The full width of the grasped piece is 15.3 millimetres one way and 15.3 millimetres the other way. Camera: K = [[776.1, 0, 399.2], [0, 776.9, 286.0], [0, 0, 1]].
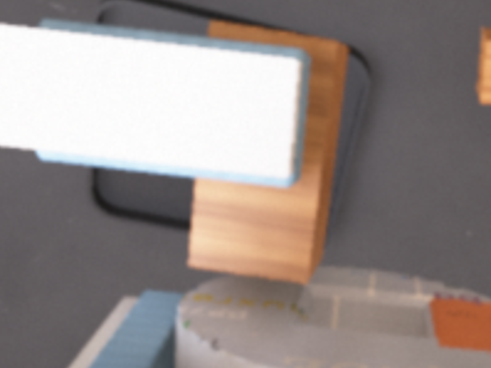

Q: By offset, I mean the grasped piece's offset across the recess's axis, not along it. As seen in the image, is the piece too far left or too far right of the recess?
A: Too far left

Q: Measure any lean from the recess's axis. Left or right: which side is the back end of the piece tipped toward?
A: Right

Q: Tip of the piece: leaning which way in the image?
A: Left

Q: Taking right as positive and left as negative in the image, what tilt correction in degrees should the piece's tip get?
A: 2°

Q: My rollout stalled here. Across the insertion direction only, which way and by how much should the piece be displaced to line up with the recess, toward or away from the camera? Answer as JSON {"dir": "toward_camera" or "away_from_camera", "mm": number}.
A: {"dir": "toward_camera", "mm": 1.7}
